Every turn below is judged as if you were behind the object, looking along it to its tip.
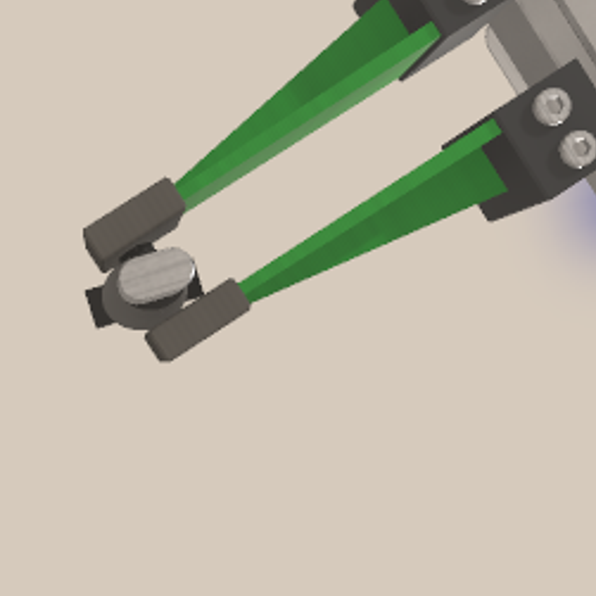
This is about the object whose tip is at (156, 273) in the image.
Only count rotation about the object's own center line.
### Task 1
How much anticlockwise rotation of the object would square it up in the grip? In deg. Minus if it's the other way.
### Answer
-16
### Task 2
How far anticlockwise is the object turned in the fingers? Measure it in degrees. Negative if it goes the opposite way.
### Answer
16
